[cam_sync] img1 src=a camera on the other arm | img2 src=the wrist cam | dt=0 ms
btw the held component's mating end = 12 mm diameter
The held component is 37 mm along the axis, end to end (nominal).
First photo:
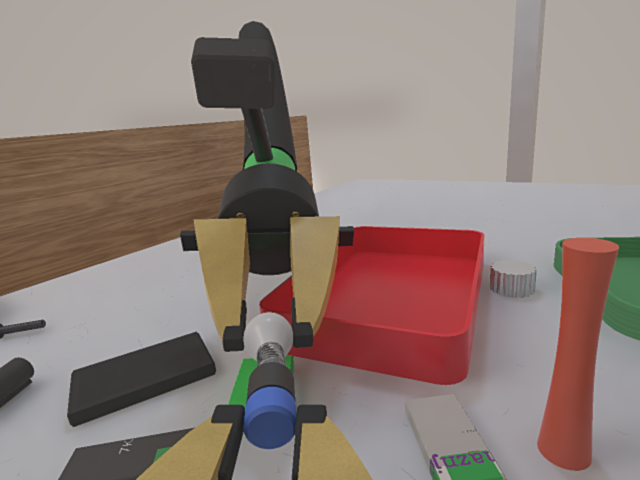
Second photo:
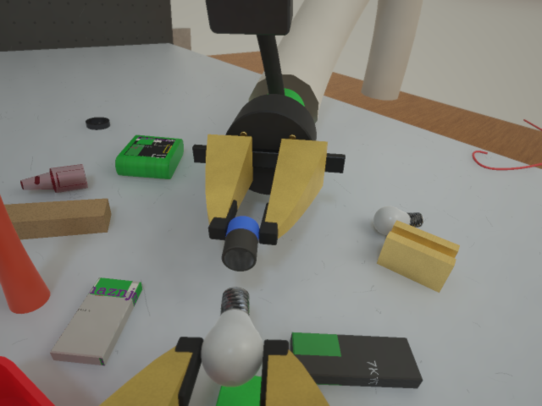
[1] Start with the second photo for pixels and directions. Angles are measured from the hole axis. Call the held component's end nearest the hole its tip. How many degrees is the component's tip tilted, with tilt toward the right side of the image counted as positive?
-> -4°
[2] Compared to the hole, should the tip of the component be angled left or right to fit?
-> Right.
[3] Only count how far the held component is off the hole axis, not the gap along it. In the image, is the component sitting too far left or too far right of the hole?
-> Right
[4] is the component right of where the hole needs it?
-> yes
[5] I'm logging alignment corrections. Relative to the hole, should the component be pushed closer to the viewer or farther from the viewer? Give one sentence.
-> It should be pushed closer to the viewer.
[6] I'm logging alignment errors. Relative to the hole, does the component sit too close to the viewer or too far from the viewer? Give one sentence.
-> It sits too far from the viewer.
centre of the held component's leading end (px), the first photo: [272, 370]
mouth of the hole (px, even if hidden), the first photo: [271, 381]
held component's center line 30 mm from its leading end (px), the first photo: [268, 333]
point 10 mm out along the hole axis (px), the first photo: [271, 365]
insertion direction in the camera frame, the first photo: [0.11, 0.27, -0.96]
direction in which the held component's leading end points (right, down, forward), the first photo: [0.18, 0.27, -0.95]
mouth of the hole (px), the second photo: [238, 259]
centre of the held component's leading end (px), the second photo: [235, 295]
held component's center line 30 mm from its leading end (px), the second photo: [232, 362]
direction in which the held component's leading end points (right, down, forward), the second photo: [-0.04, -0.57, 0.82]
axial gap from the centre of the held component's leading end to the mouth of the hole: 0.0154 m
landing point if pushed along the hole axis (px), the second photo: [239, 269]
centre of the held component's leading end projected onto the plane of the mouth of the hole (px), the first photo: [271, 395]
